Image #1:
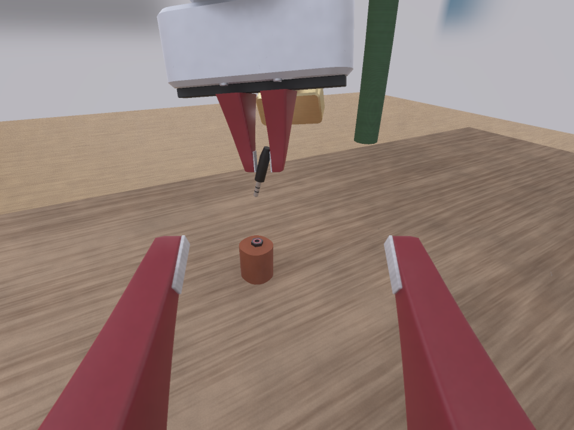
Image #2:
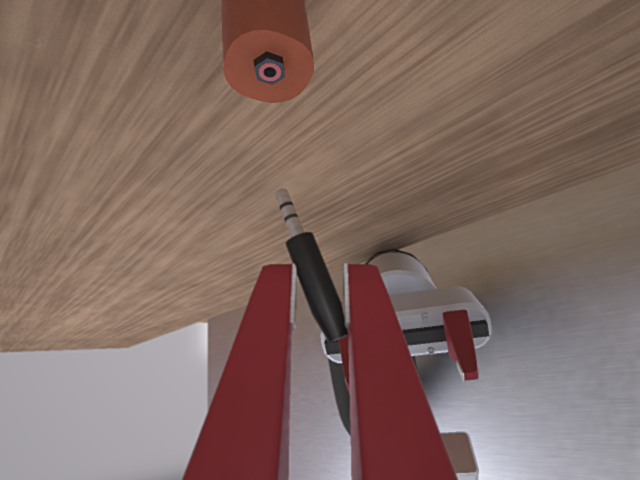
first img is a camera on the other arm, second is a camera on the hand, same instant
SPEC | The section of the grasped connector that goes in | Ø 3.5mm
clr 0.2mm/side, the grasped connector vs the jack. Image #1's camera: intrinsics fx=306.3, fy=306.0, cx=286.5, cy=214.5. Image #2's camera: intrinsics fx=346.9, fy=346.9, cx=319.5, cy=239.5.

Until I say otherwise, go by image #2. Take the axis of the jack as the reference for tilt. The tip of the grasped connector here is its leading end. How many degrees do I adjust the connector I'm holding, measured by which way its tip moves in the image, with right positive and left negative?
15°
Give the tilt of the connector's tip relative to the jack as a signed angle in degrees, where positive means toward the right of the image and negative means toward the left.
-15°
